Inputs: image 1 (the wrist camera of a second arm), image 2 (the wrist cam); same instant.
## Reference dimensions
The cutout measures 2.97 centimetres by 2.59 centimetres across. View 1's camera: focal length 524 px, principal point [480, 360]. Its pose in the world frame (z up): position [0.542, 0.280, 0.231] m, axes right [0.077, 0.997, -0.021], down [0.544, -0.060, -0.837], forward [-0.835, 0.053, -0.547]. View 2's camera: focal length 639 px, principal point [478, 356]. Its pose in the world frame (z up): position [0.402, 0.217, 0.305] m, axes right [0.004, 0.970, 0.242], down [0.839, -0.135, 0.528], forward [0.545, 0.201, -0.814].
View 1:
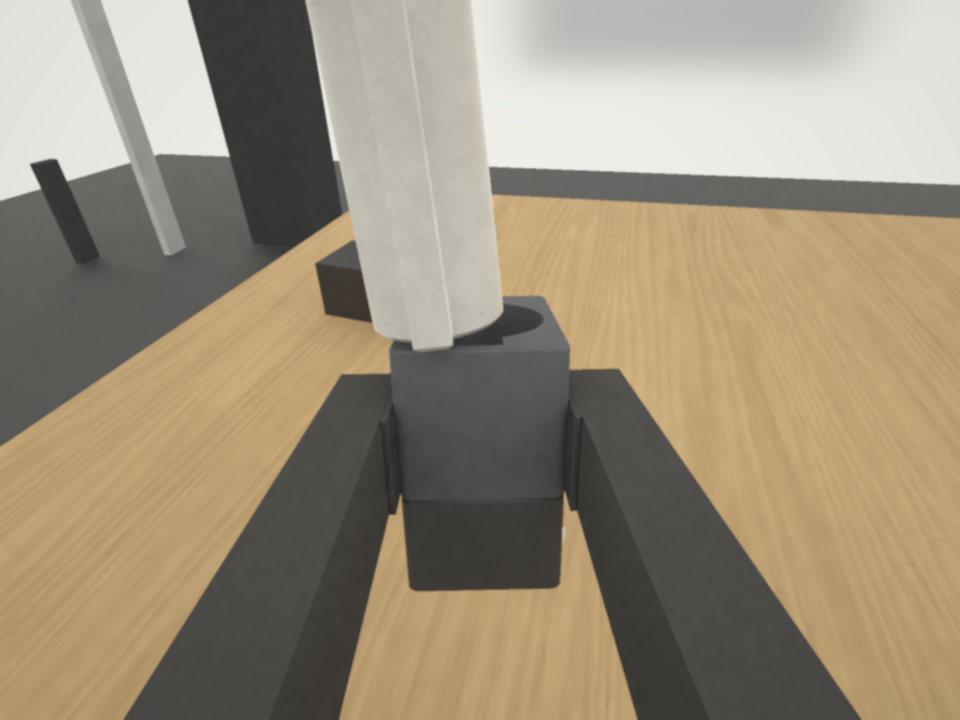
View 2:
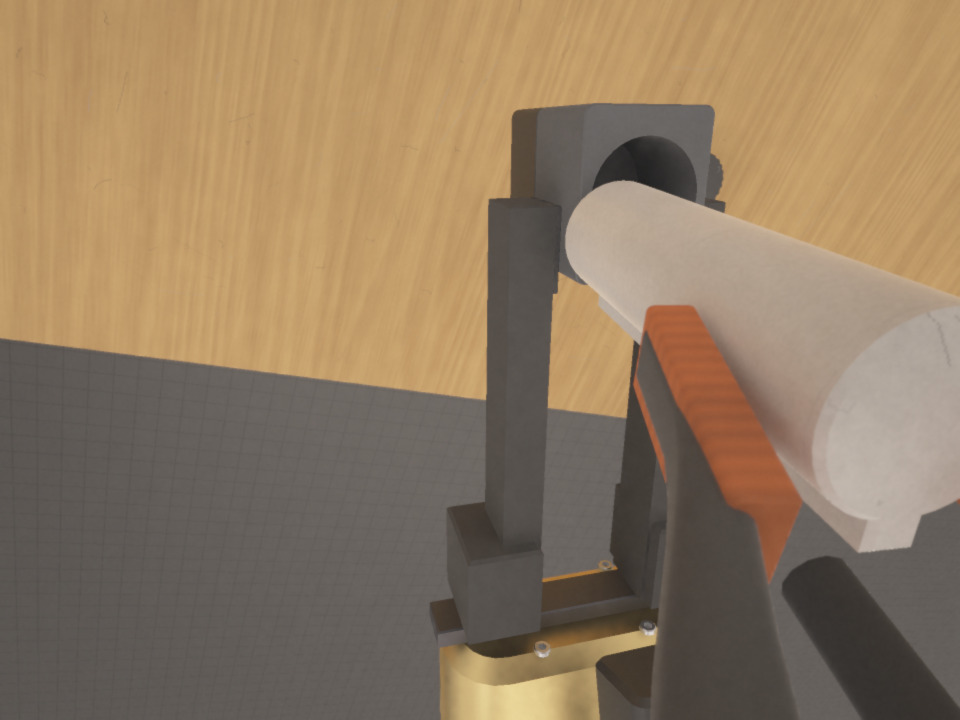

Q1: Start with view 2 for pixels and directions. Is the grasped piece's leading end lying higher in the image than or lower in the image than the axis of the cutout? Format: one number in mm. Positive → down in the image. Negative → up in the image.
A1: 9.6
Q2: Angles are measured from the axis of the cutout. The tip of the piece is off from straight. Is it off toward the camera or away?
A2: away
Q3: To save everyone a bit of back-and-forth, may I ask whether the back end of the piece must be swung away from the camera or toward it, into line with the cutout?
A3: Away
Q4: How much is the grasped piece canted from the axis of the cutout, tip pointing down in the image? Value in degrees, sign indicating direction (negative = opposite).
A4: -5
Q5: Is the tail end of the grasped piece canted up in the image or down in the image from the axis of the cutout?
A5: Down
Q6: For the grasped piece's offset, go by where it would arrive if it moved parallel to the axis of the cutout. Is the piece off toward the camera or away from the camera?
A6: toward the camera
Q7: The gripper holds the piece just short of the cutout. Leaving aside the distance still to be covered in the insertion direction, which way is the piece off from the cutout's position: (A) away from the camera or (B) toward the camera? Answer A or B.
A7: B
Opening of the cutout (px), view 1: [479, 318]
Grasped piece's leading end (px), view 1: [439, 319]
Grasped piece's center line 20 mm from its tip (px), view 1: [422, 208]
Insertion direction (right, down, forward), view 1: [0.02, 0.94, 0.35]
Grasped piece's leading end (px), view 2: [616, 235]
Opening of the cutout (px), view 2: [645, 197]
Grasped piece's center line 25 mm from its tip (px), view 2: [664, 264]
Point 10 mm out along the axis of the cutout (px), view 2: [668, 201]
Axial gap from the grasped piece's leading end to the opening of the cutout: 2.2 mm
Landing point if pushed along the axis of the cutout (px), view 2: [612, 234]
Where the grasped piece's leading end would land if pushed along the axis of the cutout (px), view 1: [439, 331]
